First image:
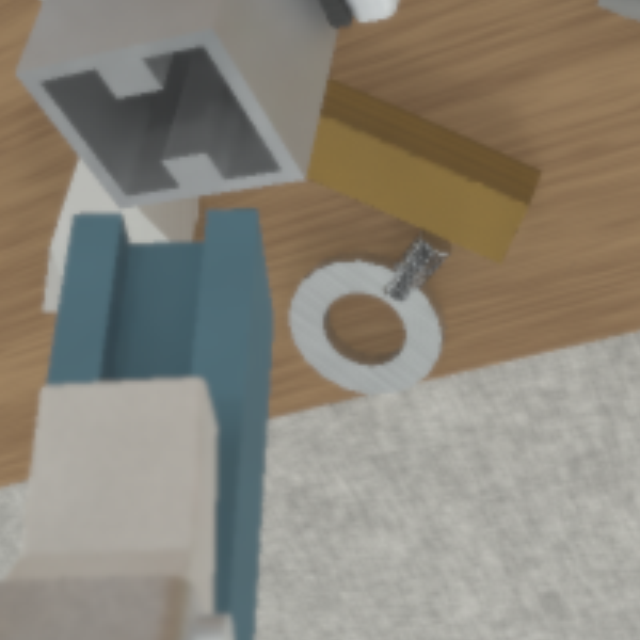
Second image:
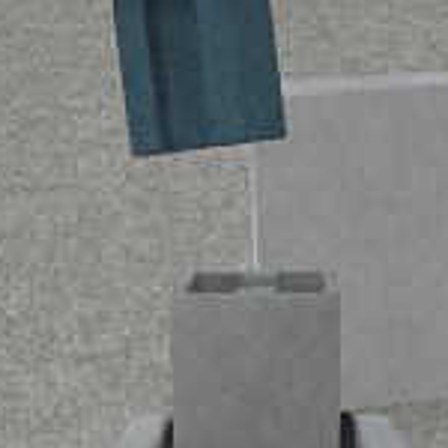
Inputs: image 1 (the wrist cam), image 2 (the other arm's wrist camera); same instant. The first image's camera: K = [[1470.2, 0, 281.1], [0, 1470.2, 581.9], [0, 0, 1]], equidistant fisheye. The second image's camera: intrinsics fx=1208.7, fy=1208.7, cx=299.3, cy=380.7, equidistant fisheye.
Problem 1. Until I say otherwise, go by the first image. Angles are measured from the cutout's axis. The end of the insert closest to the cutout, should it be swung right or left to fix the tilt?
It should be swung right.
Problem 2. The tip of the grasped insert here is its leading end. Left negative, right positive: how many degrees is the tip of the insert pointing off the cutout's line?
-7°
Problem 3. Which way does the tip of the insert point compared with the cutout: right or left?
Left
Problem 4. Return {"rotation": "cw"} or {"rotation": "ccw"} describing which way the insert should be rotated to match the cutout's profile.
{"rotation": "ccw"}
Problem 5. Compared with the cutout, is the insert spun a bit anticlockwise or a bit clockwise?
clockwise
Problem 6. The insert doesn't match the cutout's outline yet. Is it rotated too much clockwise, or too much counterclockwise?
It's rotated too much clockwise.
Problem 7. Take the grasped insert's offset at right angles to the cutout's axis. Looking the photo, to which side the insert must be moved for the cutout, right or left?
Left
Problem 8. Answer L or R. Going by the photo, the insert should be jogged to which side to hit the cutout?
L
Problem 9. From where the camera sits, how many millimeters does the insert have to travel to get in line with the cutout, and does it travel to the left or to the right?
5 mm, to the left
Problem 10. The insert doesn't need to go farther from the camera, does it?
Yes, it does.
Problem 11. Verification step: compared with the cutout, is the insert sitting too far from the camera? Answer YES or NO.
NO
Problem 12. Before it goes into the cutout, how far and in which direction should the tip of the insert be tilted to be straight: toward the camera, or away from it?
3° toward the camera
